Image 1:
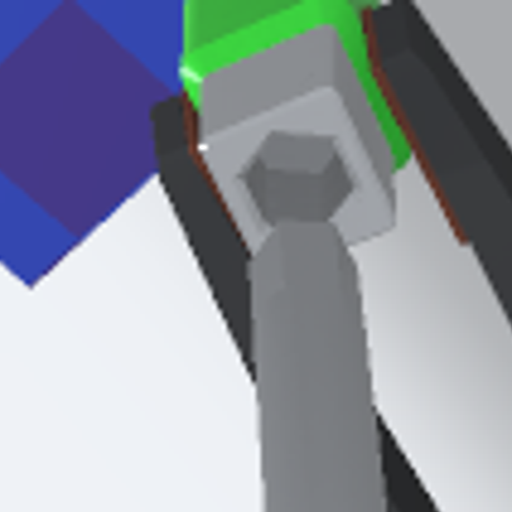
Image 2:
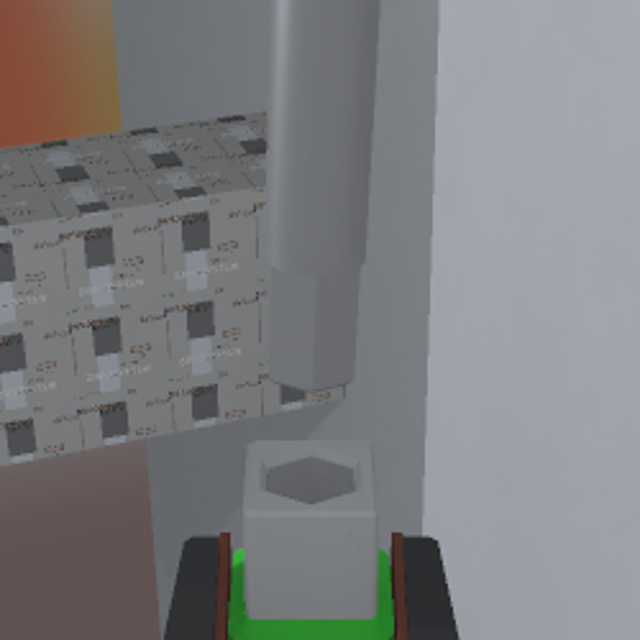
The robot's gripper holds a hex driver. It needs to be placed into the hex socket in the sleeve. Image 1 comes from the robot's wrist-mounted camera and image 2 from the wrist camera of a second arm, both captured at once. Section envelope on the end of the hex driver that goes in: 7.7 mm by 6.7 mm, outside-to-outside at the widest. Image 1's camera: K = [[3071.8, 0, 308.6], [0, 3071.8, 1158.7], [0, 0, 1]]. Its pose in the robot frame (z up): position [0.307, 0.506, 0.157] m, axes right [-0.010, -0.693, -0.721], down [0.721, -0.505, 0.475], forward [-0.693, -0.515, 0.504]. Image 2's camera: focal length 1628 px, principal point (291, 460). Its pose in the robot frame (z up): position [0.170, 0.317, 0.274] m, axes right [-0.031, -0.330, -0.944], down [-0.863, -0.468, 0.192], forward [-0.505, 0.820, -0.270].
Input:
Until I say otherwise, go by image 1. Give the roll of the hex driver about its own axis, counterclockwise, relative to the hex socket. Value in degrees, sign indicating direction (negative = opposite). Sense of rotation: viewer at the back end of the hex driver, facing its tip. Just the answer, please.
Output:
+2
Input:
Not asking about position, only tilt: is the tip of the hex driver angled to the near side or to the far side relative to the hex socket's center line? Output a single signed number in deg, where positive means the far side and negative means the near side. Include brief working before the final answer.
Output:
Tip at (303, 262)
20 mm back along its center line: (316, 409)
If it were straight, that would be at (305, 414)
The difference has a component of 4.1 px to the near side
At about 13.28 px/mm, that's 4.1 / 13.28 = 0.3 mm
Its back end leans asin(0.3 / 20) = 1° that way, so its tip points to the far side
So: +1
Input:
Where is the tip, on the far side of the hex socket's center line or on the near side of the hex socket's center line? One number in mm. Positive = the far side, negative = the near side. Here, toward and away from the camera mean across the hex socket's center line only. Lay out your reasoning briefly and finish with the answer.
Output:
Image 1: tip at (303, 262), hex socket at (298, 187)
Image 2: tip at (310, 374), hex socket at (310, 474)
Let g be the gap along the axis, d the offset away from image 1's camera, and s the offset to the right in image 1
s ≈ 0.2 mm
In image 1 it looks 5.1 mm out along the axis: 0.46 g + 0.89 d = 5.1
In image 2 it looks 7.9 mm out along the axis: 0.86 g - 0.46 d - 0.2 s = 7.9
Solving: g = 9.6 mm, d = 0.8 mm
So: +0.8
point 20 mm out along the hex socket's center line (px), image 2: (310, 248)
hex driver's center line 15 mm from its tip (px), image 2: (317, 194)
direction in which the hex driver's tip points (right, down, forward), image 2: [-0.03, 0.87, 0.50]
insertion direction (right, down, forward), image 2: [0.01, 0.87, 0.50]
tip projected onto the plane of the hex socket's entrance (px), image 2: (310, 478)
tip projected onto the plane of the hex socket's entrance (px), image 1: (302, 195)
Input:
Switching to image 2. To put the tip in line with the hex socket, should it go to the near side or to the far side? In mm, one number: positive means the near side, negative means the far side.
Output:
-0.7
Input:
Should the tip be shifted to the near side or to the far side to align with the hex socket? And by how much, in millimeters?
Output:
0.7 mm to the far side
